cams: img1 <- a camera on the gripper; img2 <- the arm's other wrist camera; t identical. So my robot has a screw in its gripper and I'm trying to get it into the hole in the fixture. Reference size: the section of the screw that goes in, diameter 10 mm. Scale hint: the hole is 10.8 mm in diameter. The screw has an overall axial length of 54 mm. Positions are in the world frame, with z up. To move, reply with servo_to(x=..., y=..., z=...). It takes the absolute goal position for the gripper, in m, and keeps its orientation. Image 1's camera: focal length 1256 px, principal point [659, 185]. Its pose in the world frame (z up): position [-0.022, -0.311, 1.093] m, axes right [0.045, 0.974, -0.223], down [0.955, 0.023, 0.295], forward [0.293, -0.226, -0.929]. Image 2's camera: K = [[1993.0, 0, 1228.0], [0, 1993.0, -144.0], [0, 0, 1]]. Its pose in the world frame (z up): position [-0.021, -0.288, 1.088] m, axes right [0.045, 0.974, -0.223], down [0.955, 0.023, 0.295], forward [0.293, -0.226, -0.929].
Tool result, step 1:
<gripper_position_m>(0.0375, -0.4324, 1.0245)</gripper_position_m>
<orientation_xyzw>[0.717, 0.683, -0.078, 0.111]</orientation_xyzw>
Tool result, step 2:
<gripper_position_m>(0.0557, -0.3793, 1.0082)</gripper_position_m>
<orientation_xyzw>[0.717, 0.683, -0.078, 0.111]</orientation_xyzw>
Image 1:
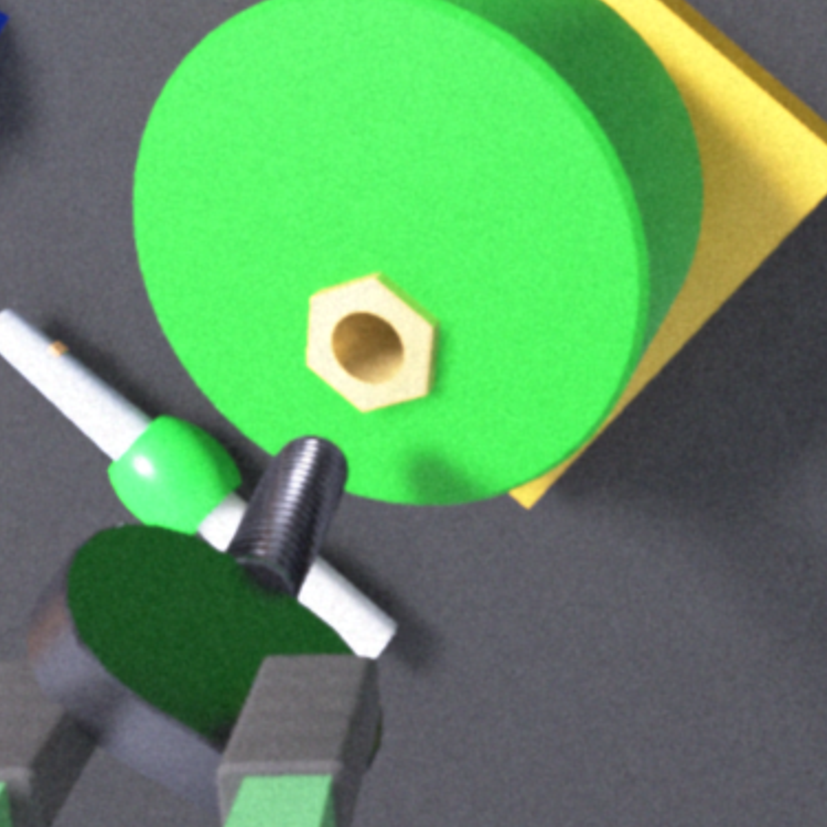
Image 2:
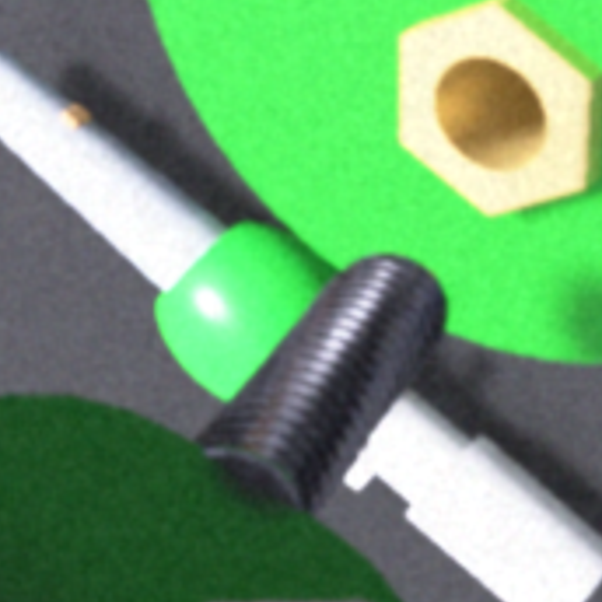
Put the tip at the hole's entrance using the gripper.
servo_to(x=0.0442, y=-0.3760, z=0.9960)

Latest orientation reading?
[0.717, 0.683, -0.078, 0.111]

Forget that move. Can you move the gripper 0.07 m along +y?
servo_to(x=0.0557, y=-0.3093, z=1.0082)

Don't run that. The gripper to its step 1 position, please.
servo_to(x=0.0375, y=-0.4324, z=1.0245)
